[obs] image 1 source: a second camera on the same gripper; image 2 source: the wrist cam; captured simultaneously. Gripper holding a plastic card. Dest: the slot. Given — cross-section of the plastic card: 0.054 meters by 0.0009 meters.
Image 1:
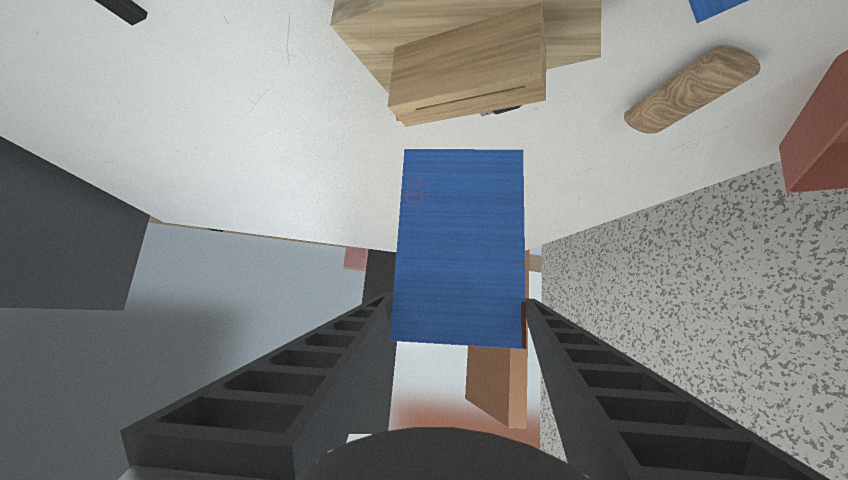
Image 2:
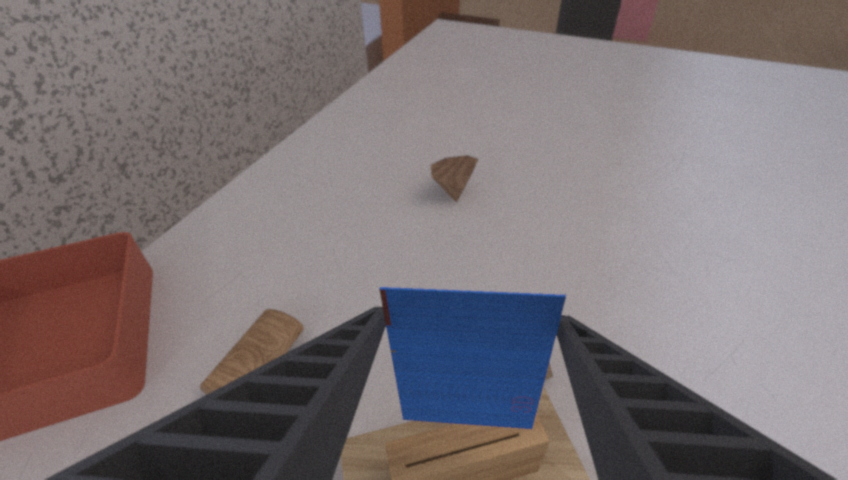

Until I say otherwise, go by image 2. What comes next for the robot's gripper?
Twist the plastic card 20.2 degrees counterclockwise, as seen from its tail end. Then push it straight in.
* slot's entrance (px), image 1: [466, 99]
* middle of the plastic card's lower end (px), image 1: [462, 149]
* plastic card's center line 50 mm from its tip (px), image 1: [459, 256]
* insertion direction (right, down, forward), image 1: [0.09, -0.97, 0.23]
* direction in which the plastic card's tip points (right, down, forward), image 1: [0.06, -0.97, 0.25]
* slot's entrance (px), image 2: [463, 449]
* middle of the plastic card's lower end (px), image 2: [466, 423]
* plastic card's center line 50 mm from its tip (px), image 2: [468, 358]
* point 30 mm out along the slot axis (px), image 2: [467, 419]
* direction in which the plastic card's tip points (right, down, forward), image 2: [0.05, 0.72, 0.69]
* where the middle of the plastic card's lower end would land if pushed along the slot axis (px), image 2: [464, 449]
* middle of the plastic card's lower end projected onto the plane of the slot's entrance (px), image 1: [466, 99]
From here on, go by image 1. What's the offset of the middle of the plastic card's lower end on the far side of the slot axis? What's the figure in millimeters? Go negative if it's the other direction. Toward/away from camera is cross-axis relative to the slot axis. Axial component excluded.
-0.1
